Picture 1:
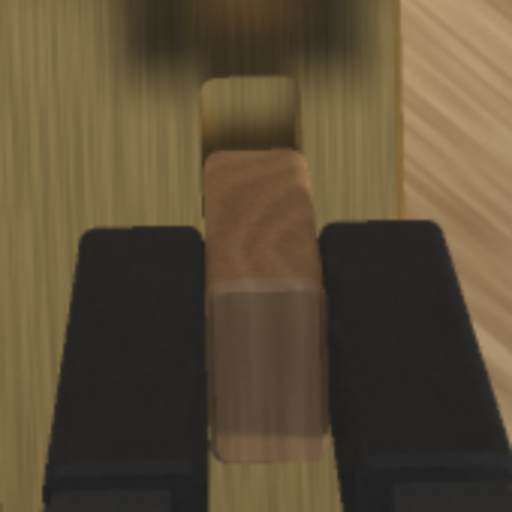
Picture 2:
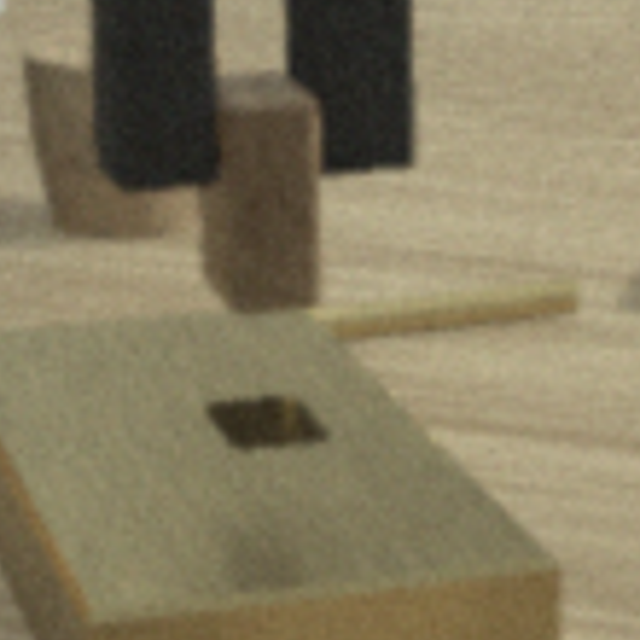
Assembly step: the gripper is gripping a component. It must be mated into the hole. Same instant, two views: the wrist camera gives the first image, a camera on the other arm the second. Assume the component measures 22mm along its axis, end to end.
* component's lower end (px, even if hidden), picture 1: (256, 225)
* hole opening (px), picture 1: (251, 153)
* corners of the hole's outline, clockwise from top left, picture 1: (197, 78), (300, 75), (304, 228), (202, 230)
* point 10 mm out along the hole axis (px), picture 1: (255, 205)
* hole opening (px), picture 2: (264, 422)
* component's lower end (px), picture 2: (260, 293)
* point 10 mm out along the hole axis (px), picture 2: (262, 329)
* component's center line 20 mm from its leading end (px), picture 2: (256, 102)
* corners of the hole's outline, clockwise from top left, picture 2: (196, 403), (294, 393), (335, 440), (233, 451)
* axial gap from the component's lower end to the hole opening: 13.8 mm
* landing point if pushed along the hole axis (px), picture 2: (264, 421)
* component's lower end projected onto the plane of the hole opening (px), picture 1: (251, 151)
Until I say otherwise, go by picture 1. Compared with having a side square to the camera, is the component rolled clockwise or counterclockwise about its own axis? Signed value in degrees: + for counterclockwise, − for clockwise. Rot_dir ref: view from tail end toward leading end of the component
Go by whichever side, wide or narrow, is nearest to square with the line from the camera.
-2.8
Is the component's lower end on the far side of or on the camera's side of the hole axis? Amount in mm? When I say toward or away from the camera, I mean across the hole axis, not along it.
camera's side, 0.2 mm
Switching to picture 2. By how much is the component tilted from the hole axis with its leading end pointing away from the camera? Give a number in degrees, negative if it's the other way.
0.0
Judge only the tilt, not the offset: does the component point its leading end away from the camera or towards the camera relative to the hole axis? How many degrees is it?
0.0 deg
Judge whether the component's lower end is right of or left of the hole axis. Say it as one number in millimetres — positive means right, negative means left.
-0.1
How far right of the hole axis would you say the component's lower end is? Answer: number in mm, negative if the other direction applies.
-0.1
